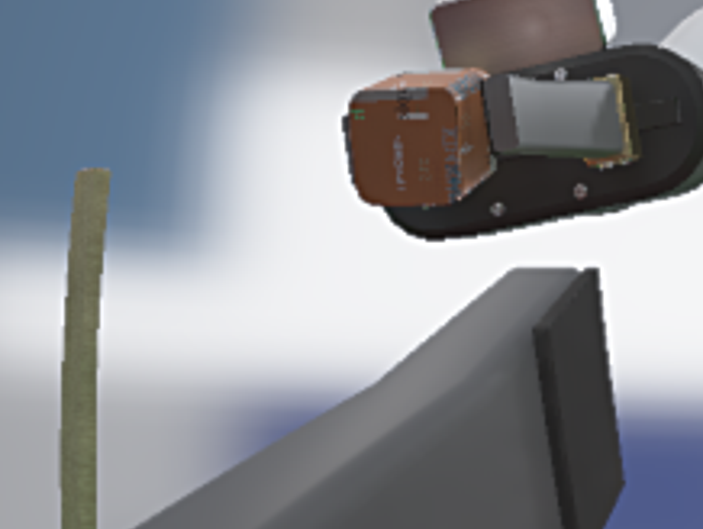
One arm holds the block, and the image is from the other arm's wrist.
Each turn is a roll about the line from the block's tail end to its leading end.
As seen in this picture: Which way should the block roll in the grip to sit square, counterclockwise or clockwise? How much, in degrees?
11° counterclockwise
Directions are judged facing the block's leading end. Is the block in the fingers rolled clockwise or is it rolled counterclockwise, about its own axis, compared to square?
clockwise
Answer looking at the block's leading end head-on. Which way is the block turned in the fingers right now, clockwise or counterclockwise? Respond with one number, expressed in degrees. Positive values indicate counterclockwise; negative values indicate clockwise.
-11
